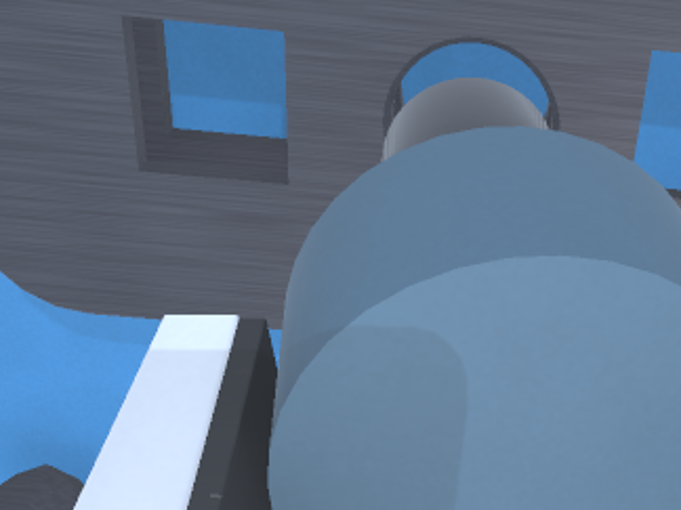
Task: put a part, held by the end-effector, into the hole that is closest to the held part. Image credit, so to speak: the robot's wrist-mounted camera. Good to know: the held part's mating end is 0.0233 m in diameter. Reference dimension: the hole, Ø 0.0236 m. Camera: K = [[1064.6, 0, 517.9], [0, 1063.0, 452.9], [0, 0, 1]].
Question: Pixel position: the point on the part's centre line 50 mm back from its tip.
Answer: (507, 368)
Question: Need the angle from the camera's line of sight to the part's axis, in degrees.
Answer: 24°
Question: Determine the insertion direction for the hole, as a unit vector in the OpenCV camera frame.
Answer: [0.00, -0.58, 0.81]
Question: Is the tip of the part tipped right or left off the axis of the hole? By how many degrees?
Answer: Left, 7°
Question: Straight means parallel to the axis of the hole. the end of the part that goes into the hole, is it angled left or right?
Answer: left
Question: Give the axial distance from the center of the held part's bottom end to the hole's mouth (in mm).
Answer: 12.6 mm
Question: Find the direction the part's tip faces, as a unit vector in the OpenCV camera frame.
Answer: [-0.11, -0.63, 0.77]
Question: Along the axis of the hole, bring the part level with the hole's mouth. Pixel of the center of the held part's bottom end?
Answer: (471, 128)
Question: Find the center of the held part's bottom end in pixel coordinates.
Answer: (468, 160)
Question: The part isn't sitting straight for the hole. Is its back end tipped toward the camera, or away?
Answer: Away
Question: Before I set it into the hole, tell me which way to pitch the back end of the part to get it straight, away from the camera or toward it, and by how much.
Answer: Toward the camera by 3°
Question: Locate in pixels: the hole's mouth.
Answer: (471, 128)
